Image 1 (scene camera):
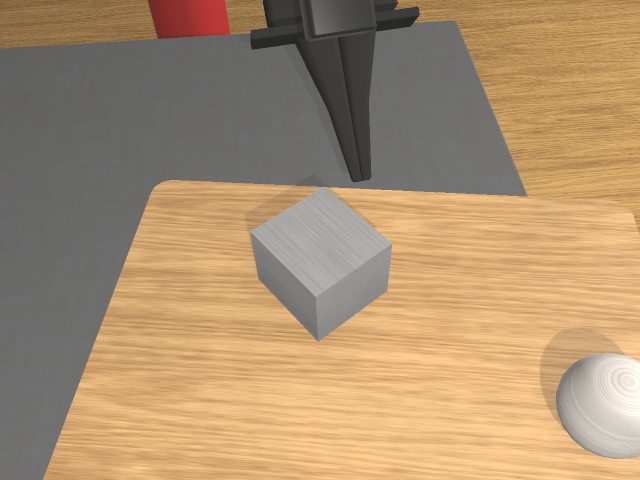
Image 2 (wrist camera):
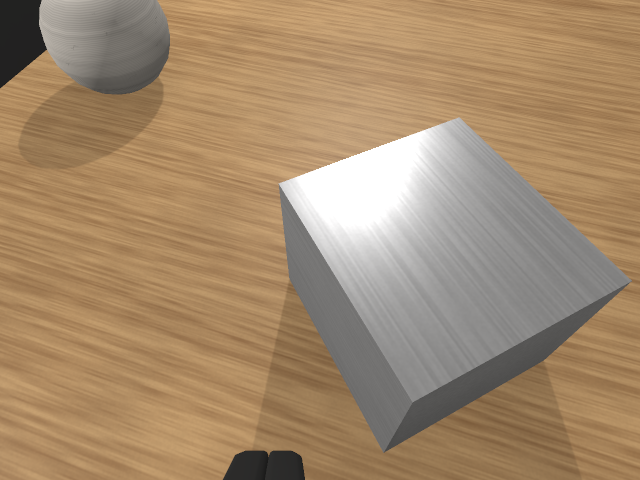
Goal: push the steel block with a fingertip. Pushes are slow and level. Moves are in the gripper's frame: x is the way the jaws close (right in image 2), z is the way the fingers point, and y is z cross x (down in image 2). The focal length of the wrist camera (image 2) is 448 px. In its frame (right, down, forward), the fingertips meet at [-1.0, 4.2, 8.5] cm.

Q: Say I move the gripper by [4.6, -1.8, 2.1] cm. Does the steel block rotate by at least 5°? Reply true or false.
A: true
